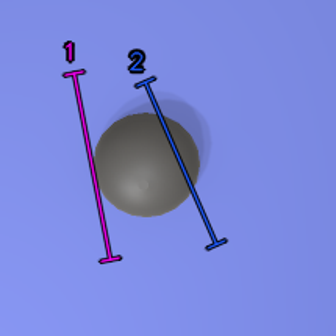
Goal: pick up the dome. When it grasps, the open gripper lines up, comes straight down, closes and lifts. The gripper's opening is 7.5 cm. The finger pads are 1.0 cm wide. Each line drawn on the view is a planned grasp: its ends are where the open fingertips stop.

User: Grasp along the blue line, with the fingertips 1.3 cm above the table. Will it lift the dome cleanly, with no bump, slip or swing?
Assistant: No
